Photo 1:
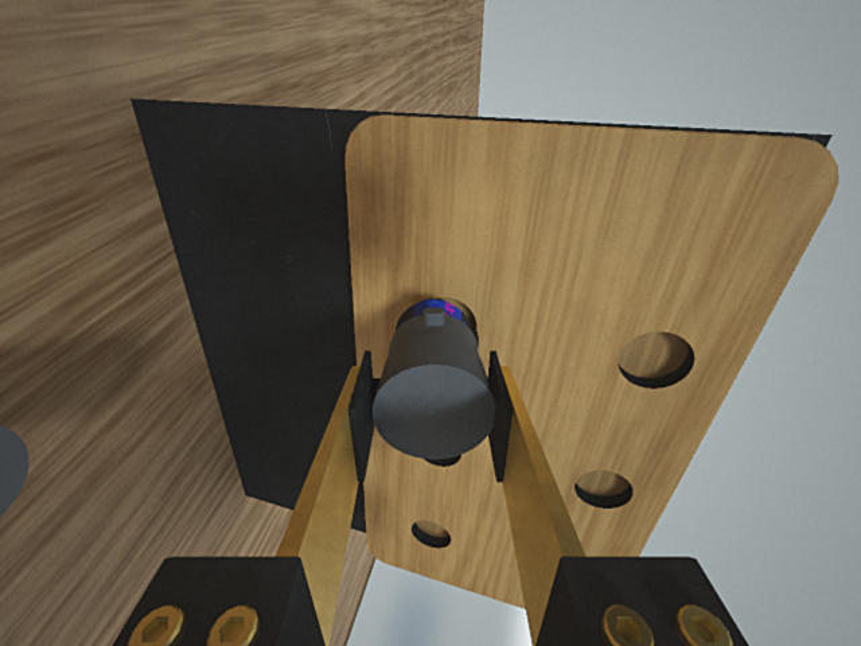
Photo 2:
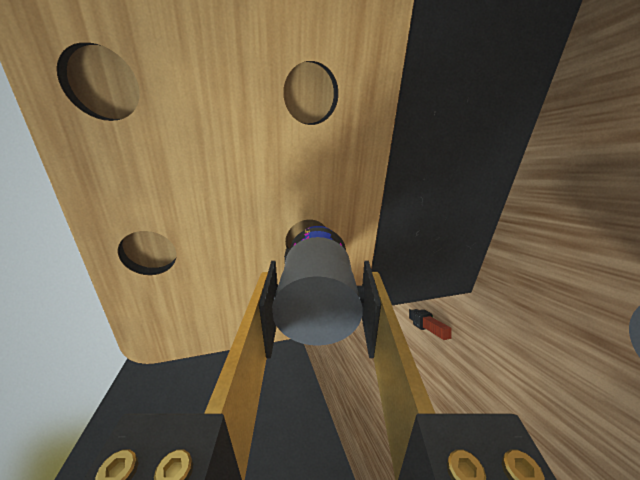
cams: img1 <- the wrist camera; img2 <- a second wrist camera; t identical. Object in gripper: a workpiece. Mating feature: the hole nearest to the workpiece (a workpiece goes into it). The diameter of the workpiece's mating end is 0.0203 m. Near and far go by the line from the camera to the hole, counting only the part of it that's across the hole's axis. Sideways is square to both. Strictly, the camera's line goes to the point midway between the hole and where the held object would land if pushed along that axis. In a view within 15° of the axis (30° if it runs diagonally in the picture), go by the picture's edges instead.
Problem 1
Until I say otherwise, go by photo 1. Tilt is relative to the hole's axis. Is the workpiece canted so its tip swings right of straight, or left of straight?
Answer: Left

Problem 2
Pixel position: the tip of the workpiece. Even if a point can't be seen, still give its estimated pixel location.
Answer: (433, 323)

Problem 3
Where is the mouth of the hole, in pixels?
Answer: (447, 324)

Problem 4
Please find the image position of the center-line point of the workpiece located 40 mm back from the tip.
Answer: (434, 395)

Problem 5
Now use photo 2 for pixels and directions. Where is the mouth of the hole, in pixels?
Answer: (307, 239)

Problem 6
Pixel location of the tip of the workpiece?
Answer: (318, 243)

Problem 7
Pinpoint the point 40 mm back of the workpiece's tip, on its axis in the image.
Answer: (317, 298)

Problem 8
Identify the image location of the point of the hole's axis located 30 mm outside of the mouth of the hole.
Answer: (325, 275)

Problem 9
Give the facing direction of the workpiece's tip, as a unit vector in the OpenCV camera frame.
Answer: [0.00, -0.47, 0.88]

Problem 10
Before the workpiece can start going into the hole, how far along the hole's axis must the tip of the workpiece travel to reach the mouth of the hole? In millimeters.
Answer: 3 mm

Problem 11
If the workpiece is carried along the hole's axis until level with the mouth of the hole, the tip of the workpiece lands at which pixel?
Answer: (316, 241)

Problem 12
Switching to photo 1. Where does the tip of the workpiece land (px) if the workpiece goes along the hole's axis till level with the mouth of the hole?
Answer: (435, 319)

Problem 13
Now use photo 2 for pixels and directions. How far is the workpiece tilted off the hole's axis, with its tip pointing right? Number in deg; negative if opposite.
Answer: +14

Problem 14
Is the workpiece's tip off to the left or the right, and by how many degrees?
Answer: The right, 14°
